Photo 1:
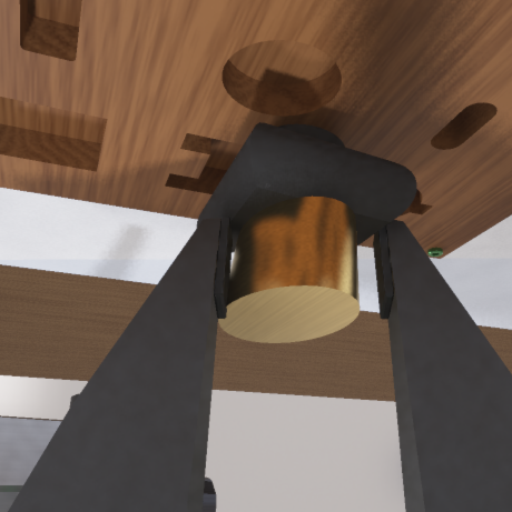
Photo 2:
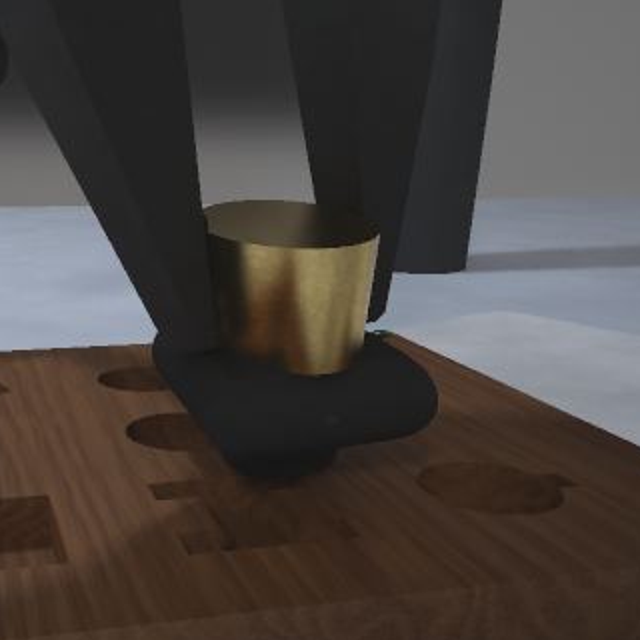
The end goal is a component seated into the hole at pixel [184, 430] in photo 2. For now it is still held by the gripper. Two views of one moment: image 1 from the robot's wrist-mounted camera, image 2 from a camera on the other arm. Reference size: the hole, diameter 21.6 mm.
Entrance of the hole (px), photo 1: (282, 81)

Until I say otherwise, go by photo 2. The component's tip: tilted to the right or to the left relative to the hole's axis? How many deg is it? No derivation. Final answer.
Right, 4°

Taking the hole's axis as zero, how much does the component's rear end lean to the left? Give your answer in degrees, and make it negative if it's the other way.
4

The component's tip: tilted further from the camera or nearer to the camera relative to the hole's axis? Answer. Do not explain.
Further

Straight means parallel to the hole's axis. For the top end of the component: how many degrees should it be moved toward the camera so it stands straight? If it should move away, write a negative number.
-4°
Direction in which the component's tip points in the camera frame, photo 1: [0.08, -0.93, 0.36]
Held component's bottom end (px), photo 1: (302, 148)
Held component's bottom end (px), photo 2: (279, 455)
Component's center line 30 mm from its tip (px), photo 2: (279, 272)
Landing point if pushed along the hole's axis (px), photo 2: (278, 460)
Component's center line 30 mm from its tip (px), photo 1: (288, 281)
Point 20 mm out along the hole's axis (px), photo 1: (280, 178)

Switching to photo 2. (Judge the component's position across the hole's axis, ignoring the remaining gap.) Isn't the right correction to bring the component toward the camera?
No

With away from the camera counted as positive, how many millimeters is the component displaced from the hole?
-13.5 mm
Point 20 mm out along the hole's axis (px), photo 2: (186, 320)

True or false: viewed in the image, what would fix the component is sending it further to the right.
False

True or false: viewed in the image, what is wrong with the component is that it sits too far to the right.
True
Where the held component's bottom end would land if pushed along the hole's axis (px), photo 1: (302, 144)

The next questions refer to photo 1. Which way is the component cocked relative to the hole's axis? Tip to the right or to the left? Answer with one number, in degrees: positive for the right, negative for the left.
5

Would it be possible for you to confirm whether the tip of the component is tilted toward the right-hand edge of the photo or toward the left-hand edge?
It is tilted toward the right-hand edge.
